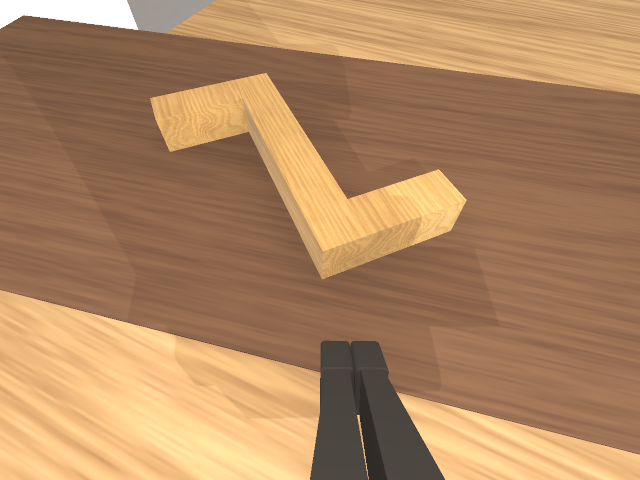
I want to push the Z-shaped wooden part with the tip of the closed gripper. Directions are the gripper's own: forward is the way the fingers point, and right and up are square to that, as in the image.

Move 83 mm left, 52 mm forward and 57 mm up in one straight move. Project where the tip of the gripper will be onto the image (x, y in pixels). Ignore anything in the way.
[158, 180]

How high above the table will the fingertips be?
14 mm

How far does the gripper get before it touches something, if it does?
All the way

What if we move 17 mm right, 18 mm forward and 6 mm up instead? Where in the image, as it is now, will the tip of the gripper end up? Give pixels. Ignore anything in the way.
[392, 322]

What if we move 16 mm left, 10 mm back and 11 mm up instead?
[298, 344]
